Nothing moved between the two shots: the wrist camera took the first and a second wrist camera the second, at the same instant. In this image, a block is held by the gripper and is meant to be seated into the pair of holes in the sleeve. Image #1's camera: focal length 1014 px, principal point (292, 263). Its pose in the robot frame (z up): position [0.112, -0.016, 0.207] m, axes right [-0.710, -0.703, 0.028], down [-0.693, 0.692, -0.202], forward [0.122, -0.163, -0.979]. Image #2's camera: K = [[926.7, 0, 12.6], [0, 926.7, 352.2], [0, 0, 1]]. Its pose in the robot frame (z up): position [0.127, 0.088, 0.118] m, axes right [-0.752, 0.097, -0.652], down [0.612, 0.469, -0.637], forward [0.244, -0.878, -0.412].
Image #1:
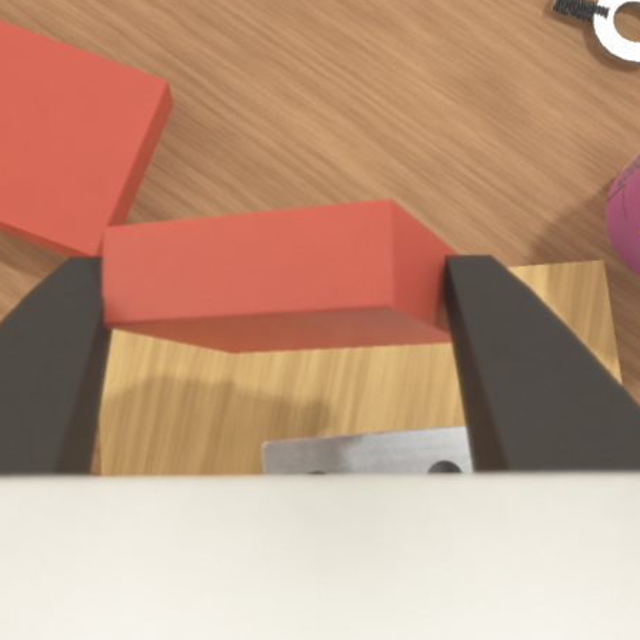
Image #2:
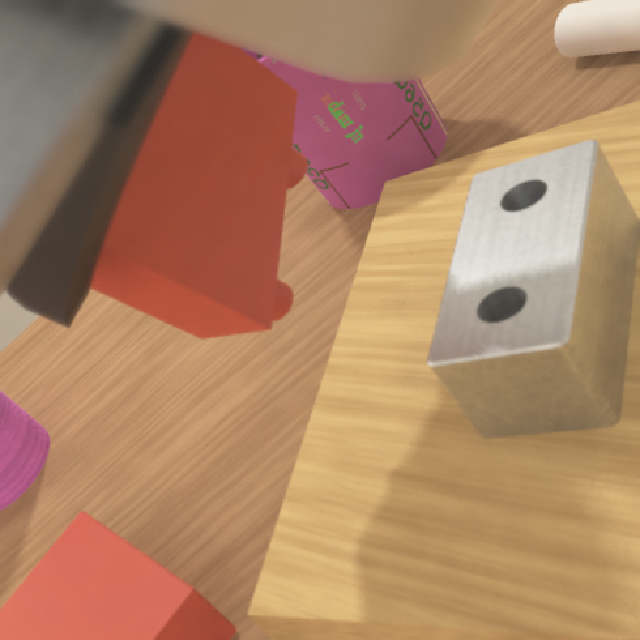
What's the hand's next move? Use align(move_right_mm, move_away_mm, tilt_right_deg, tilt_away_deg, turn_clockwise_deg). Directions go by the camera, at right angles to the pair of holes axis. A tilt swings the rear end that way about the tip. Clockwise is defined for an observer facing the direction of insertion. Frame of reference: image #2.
align(25.3, -12.8, 12, 19, -4)

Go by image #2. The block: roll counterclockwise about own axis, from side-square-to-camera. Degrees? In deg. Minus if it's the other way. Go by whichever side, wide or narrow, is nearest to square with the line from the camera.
+35

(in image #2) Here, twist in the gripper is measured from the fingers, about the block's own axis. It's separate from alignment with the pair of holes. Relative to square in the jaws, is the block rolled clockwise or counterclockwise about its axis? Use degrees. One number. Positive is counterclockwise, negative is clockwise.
0
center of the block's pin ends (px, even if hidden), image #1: (360, 314)
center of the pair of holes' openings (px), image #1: (381, 485)
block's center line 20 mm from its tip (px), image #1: (320, 297)
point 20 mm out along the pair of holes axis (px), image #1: (396, 486)
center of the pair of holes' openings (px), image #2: (512, 247)
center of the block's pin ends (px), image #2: (285, 236)
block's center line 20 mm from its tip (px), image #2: (203, 187)
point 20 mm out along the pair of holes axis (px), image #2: (449, 146)
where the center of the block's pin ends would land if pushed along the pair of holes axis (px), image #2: (333, 299)
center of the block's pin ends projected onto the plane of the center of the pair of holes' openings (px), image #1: (352, 327)

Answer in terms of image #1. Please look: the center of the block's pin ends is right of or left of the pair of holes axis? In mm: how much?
4.7 mm left

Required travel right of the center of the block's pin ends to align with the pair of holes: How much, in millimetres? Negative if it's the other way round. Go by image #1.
+4.7
